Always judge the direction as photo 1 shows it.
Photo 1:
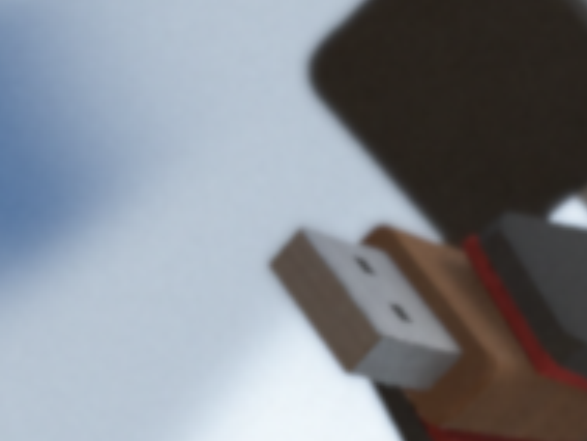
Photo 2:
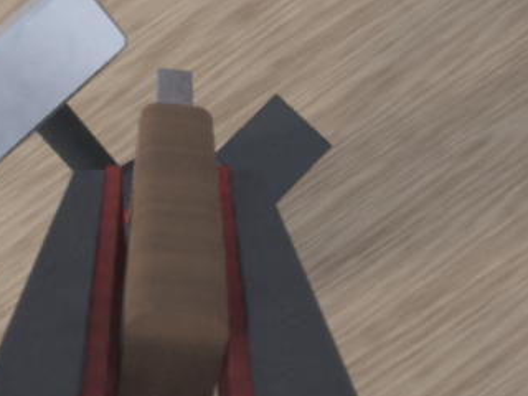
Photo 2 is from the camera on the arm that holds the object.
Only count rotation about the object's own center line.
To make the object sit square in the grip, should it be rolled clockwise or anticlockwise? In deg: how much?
clockwise, 7°
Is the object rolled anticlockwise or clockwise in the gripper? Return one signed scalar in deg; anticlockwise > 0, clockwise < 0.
7
